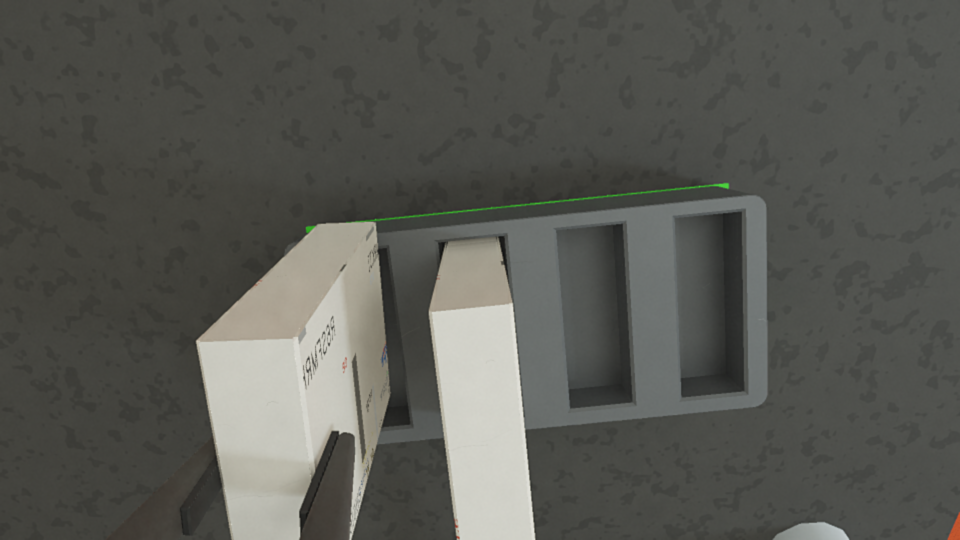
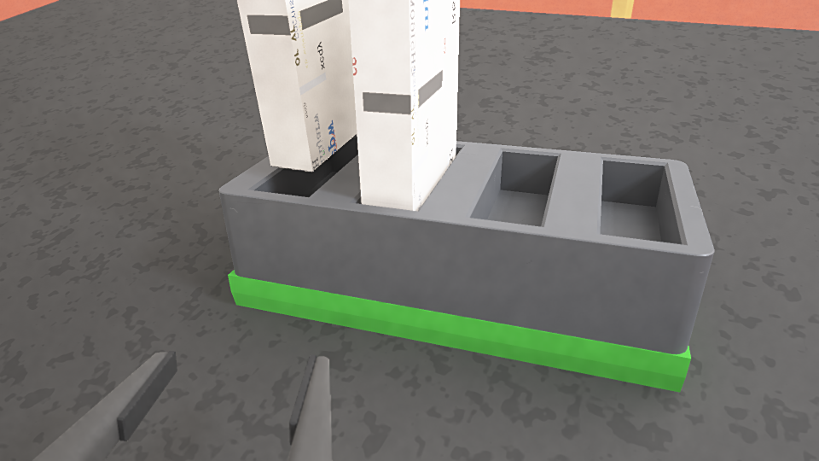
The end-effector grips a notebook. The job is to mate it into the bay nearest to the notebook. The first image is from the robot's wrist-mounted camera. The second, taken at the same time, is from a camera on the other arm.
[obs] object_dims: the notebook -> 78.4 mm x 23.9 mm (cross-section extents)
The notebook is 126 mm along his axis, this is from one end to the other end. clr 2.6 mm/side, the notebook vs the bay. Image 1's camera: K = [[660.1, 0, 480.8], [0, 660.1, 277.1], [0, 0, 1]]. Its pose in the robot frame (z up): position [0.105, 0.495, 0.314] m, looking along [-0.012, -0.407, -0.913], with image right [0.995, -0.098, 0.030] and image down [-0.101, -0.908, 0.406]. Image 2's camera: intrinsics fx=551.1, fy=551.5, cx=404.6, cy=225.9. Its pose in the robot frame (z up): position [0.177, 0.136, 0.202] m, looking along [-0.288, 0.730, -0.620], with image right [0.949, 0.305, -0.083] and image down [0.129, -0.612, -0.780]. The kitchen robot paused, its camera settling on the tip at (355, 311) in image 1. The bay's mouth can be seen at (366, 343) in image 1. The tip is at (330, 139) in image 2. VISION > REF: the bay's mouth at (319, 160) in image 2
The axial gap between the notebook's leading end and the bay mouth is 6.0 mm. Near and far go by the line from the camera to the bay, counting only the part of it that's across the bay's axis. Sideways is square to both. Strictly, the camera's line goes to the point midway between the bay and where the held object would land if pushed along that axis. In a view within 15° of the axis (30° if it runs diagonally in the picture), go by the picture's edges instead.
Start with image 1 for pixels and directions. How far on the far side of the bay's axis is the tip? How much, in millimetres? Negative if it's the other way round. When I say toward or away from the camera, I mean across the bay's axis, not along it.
-12.6
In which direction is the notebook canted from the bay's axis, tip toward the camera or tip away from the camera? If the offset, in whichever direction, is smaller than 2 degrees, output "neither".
toward
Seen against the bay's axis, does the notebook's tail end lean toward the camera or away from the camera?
away
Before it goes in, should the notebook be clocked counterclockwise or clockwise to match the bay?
counterclockwise
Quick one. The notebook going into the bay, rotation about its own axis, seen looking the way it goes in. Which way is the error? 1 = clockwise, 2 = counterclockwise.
1
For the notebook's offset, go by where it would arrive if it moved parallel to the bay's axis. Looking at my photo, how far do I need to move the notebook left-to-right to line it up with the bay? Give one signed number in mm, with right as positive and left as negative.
+10.8 mm
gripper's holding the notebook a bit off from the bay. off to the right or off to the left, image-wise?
to the left
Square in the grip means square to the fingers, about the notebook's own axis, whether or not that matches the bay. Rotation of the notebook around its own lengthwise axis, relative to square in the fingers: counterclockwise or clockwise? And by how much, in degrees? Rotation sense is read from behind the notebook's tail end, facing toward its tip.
counterclockwise, 4 degrees
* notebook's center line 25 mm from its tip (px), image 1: (344, 333)
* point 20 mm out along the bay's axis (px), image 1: (358, 358)
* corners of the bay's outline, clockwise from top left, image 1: (319, 255), (386, 248), (410, 425), (347, 432)
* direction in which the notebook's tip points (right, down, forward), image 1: [-0.01, -0.30, 0.96]
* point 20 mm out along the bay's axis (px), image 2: (315, 123)
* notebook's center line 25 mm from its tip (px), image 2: (323, 94)
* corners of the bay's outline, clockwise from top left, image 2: (251, 188), (328, 133), (374, 137), (307, 195)
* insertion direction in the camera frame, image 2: [0.02, 0.88, 0.47]
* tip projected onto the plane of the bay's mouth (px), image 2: (331, 149)
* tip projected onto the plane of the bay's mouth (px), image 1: (358, 307)
